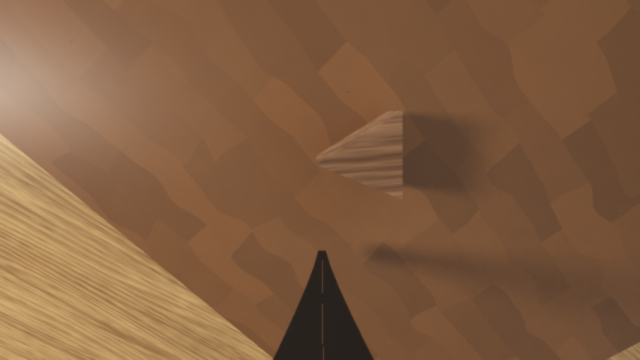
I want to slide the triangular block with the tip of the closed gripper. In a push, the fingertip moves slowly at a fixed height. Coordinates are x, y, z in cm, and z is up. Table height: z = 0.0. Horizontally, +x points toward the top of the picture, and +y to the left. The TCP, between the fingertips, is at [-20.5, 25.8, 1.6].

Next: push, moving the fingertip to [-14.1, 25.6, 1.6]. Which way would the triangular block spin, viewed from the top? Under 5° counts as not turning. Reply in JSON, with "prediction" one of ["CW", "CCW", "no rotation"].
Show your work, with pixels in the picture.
The push goes from [322, 257] to [327, 154].
In the picture, it goes mostly up.
The center of mass is at [368, 155].
The push's line passes left of the center of mass.
Pushing up, left of the center of mass, turns it clockwise.
Answer: {"prediction": "CW"}
